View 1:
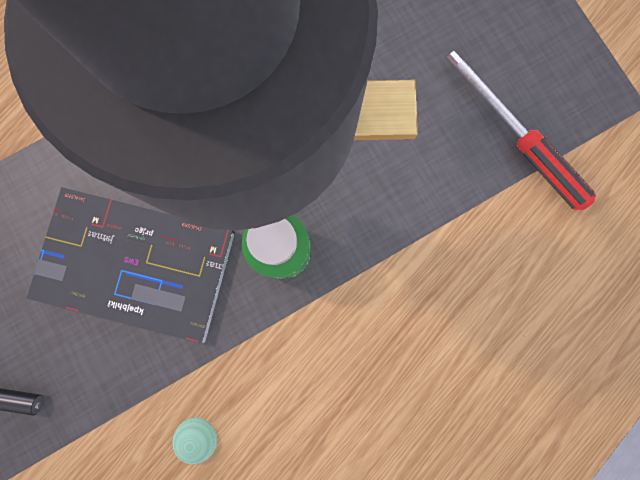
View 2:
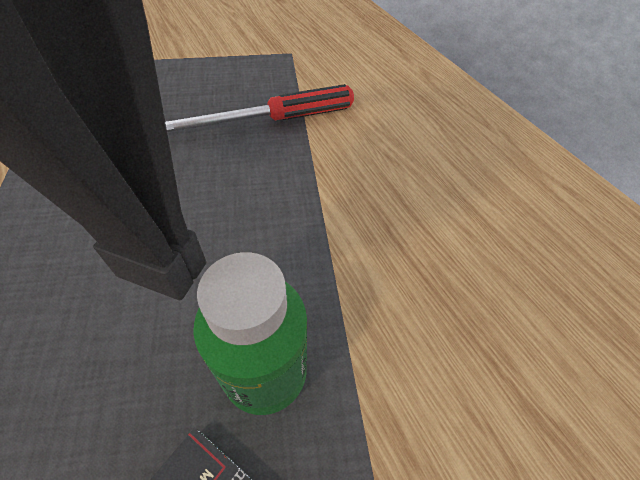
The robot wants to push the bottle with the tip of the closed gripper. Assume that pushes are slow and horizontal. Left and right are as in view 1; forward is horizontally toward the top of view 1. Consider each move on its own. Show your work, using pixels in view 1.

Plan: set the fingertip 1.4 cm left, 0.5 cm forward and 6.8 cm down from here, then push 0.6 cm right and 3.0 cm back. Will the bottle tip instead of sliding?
Center of mass: (278, 246)
Path: (262, 199) to (269, 240)
The push is 0.9 cm up, and the edge of the base is 2.1 cm past the center of mass.
Tipping takes table friction over about 2.3, and most tables have less.
Answer: No

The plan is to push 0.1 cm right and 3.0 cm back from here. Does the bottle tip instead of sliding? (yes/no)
Center of mass: (278, 246)
Path: (271, 186) to (272, 237)
The push is 7.7 cm up, and the edge of the base is 2.1 cm past the center of mass.
Tipping takes table friction over about 0.3, and most tables have more.
Answer: yes

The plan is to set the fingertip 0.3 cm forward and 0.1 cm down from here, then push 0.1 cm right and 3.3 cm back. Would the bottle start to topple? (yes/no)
Center of mass: (278, 246)
Path: (271, 182) to (271, 237)
The push is 7.6 cm up, and the edge of the base is 2.1 cm past the center of mass.
Tipping takes table friction over about 0.3, and most tables have more.
Answer: yes

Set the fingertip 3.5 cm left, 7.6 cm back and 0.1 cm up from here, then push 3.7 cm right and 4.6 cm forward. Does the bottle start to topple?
Center of mass: (278, 246)
Path: (209, 316) to (274, 236)
The push is 7.8 cm up, and the edge of the base is 2.1 cm past the center of mass.
Tipping takes table friction over about 0.3, and most tables have more.
Answer: Yes
